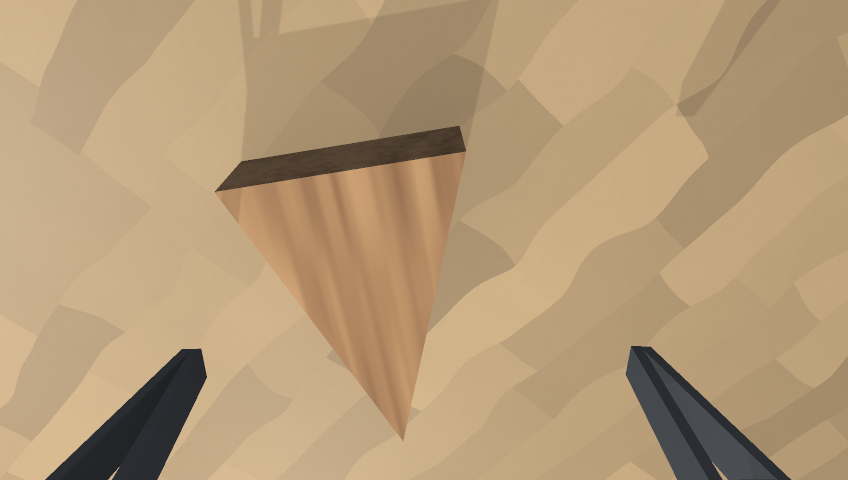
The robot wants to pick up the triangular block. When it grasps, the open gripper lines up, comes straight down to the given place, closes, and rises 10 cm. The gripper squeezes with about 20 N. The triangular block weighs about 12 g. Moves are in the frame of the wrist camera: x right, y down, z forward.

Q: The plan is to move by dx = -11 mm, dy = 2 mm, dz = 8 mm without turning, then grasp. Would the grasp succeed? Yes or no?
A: No

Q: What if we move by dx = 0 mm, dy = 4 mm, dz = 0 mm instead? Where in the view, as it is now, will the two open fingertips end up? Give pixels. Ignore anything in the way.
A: (204, 388) and (628, 385)

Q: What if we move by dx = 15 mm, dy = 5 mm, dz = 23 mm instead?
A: (317, 365) and (659, 362)
